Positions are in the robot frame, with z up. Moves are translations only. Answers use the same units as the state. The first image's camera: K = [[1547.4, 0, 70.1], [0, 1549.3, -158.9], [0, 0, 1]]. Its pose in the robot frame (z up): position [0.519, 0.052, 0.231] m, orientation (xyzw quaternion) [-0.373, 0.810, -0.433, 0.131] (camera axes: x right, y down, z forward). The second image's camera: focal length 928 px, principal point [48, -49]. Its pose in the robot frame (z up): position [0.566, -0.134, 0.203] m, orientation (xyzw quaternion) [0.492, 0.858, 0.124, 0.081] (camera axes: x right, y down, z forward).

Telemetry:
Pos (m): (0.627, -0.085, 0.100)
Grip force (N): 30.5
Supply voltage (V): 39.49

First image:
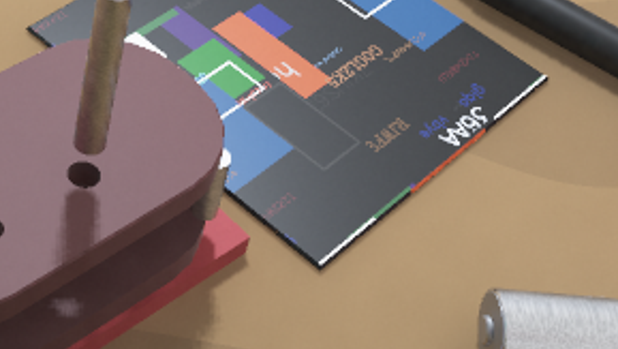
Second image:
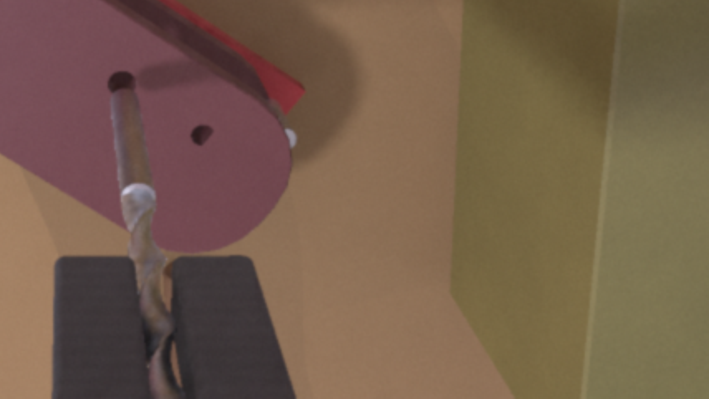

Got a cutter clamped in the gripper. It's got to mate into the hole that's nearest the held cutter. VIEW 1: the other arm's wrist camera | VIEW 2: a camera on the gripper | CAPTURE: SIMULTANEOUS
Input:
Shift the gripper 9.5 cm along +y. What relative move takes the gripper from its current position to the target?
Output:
(0.000, 0.095, 0.000)

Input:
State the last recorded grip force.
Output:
30.5 N
